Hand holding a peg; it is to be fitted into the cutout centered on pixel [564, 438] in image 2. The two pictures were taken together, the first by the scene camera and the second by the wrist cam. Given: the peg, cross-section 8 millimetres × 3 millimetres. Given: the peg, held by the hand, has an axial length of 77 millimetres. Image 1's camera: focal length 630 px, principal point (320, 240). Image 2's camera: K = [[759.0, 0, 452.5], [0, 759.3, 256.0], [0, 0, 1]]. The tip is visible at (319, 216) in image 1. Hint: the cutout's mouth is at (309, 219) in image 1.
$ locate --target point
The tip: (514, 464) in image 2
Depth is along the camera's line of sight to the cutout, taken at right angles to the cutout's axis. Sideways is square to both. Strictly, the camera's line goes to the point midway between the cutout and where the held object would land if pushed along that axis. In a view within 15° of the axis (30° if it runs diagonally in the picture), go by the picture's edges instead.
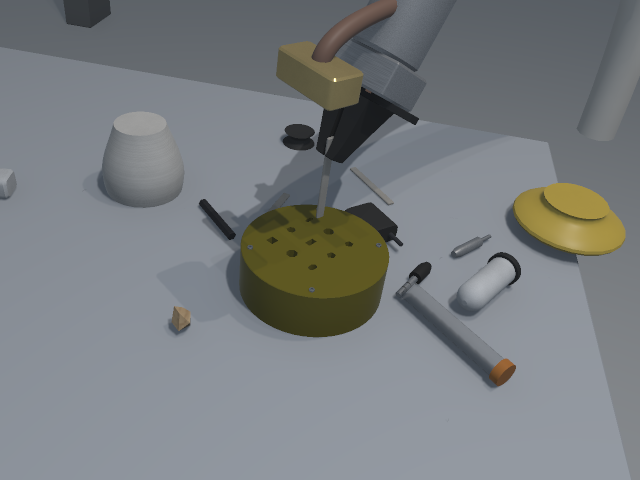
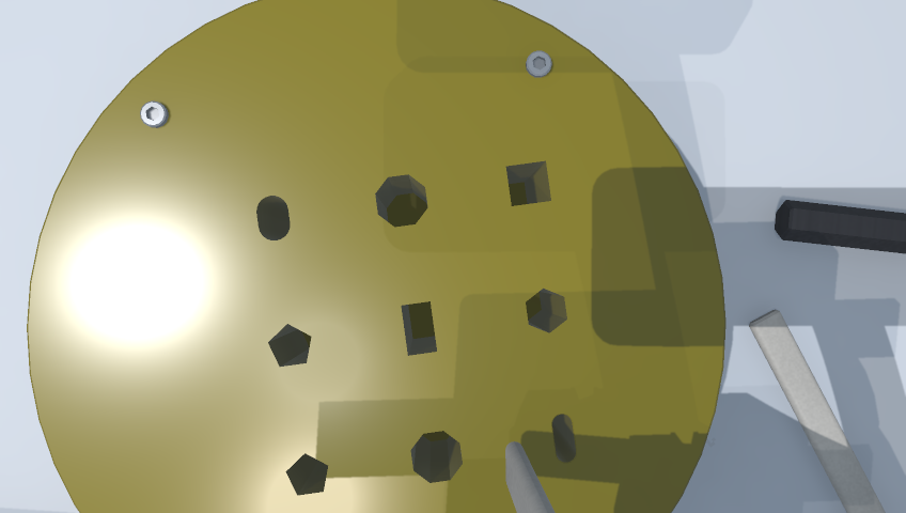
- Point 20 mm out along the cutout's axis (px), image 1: (311, 200)
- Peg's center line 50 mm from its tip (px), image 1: (326, 166)
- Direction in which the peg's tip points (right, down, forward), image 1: [-0.12, 0.81, 0.57]
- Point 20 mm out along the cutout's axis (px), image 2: (586, 467)
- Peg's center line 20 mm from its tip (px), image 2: (531, 506)
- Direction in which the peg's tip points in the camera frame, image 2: [-0.04, -0.02, 1.00]
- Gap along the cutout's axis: 8 mm
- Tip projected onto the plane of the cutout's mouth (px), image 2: (509, 452)
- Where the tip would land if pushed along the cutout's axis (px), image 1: (318, 224)
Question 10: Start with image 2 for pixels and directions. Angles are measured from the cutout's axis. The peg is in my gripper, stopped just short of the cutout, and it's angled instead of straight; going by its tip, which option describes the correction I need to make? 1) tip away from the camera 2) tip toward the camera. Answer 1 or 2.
1
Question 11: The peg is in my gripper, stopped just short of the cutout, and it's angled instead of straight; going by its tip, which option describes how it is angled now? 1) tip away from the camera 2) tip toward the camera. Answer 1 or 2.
2
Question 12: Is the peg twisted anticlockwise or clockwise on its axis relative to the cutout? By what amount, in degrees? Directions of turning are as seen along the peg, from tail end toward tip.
Clockwise, 7 degrees
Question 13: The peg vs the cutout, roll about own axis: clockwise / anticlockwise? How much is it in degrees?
Clockwise, 7 degrees
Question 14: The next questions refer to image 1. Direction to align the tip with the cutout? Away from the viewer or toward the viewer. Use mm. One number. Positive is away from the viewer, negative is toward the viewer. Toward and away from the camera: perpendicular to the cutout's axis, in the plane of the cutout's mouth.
+5
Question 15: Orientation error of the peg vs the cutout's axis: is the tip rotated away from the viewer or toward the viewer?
Toward
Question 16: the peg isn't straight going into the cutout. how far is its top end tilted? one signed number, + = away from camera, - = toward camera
+2°
